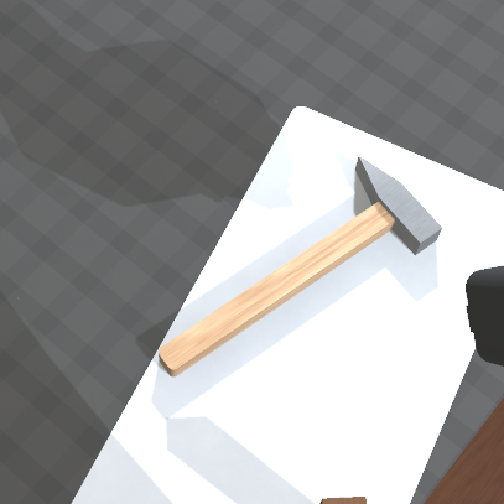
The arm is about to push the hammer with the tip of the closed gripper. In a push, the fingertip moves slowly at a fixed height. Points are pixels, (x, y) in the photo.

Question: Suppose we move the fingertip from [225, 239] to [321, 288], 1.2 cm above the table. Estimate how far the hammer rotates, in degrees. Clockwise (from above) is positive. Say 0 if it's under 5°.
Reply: -27
